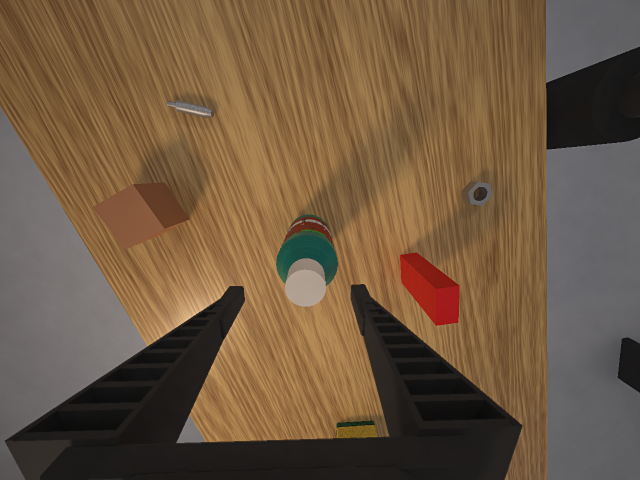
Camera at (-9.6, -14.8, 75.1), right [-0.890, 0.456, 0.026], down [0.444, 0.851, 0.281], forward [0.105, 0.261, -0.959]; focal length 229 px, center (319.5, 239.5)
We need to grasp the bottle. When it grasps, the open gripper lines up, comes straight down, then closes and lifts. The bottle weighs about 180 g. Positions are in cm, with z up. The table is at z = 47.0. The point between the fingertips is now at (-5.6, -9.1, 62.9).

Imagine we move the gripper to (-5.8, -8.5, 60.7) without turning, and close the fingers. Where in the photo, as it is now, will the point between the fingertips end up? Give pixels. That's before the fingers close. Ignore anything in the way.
(307, 282)

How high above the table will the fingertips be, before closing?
13.7 cm

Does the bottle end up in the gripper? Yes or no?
Yes
